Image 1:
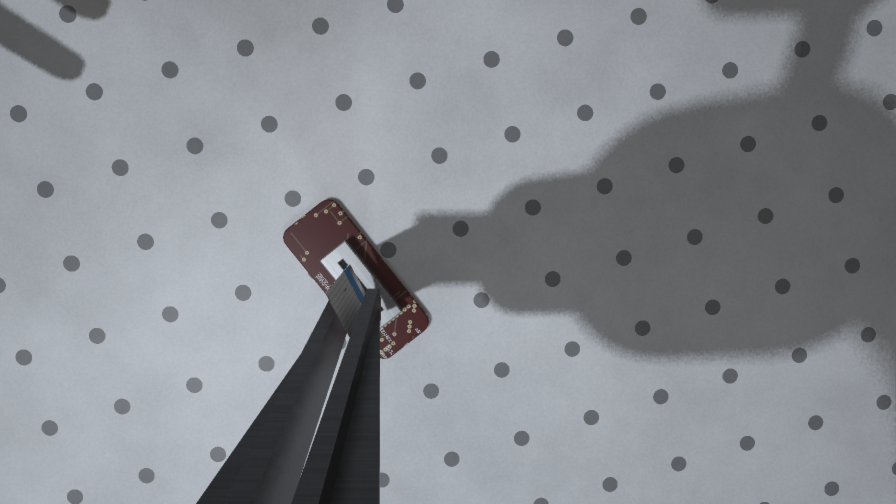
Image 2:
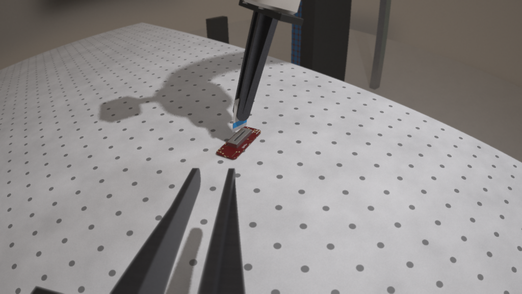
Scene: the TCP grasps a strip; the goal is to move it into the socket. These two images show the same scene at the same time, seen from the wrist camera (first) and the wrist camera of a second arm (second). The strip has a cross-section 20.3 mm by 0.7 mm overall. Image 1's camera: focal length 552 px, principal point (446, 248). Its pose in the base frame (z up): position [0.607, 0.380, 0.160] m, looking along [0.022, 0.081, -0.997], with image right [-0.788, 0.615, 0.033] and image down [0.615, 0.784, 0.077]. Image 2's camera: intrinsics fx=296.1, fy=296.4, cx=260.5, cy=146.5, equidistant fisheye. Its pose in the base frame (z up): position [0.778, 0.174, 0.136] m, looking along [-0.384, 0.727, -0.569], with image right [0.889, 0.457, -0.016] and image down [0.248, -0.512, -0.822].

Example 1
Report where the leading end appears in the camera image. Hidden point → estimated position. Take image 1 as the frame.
(363, 292)
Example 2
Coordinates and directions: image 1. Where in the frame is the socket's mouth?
(360, 286)
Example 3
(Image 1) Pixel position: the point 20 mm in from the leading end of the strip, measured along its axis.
(353, 310)
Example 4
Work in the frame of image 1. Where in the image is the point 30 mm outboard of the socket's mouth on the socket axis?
(347, 301)
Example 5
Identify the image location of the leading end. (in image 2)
(239, 128)
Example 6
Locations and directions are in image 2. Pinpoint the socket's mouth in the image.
(239, 135)
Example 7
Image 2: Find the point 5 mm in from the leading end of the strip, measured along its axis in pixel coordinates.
(239, 124)
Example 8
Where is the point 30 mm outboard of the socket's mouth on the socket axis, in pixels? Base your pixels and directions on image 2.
(238, 108)
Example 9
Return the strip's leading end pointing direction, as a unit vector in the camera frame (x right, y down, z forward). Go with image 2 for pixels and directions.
[-0.10, 0.83, 0.55]
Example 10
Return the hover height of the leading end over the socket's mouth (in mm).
7
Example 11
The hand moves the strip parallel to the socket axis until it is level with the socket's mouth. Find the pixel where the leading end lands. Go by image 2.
(239, 134)
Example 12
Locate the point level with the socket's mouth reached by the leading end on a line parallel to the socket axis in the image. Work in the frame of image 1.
(366, 288)
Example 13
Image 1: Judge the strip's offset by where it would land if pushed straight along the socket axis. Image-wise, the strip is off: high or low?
Low
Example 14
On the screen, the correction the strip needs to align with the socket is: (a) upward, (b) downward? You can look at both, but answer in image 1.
(a) upward
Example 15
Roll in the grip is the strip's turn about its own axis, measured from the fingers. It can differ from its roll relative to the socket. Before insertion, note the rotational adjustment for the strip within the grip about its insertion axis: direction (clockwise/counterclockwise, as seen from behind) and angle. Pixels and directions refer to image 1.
Clockwise, 26°
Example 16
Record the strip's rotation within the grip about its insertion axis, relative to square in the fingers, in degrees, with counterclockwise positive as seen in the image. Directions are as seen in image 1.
+26°
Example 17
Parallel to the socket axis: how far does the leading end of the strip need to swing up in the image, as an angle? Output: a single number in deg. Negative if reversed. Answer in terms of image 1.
-6
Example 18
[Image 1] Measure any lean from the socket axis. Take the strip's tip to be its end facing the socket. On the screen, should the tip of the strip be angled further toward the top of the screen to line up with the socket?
No
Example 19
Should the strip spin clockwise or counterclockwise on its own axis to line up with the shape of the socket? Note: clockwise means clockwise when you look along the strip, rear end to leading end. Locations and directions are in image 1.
Counterclockwise
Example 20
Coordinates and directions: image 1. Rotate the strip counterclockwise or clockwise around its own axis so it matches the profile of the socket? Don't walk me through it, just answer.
Counterclockwise
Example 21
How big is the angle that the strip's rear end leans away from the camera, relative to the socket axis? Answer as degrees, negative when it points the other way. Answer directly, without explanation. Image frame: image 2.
0
